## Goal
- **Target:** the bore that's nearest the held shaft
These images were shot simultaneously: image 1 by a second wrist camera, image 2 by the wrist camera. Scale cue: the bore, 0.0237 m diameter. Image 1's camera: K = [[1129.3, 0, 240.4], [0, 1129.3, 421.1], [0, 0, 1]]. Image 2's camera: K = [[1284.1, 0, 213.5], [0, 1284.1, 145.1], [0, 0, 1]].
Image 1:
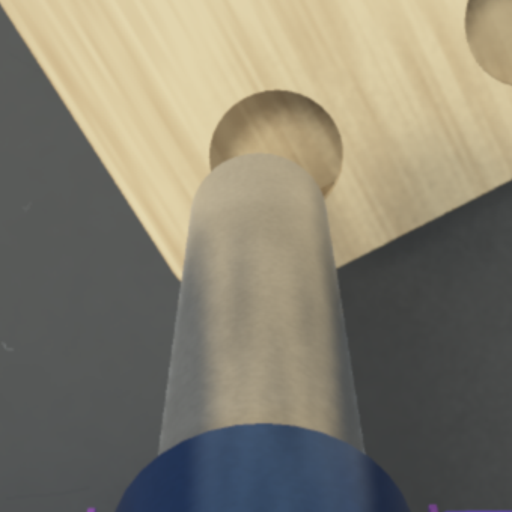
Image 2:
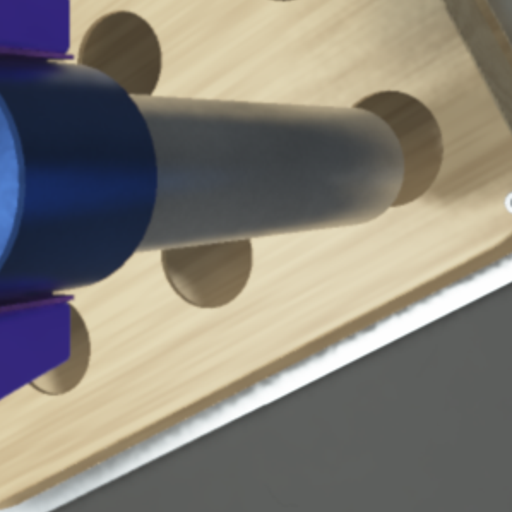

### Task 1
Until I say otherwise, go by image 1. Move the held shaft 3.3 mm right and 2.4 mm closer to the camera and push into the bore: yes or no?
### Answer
Yes. It's already straight, so go ahead.
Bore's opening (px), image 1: (276, 157)
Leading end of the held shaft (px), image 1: (258, 219)
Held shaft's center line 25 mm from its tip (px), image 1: (259, 284)
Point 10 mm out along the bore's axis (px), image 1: (277, 176)
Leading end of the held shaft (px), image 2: (349, 166)
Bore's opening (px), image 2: (387, 148)
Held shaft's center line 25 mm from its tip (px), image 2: (286, 168)
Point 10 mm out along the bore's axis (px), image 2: (367, 148)
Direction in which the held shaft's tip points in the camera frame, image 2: [0.51, 0.00, 0.86]
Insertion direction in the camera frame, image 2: [0.51, 0.00, 0.86]
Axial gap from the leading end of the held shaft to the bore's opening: 23.7 mm
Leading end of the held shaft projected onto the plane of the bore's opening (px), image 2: (399, 164)
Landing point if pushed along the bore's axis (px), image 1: (258, 171)
